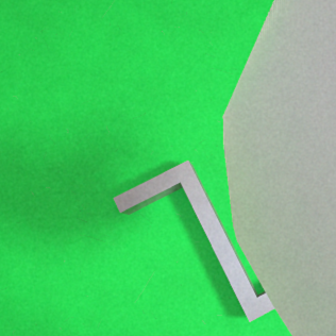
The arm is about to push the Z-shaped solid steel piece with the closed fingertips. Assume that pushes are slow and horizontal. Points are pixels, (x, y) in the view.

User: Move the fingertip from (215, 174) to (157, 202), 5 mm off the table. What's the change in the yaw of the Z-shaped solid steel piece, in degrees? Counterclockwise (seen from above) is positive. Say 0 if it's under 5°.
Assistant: 27
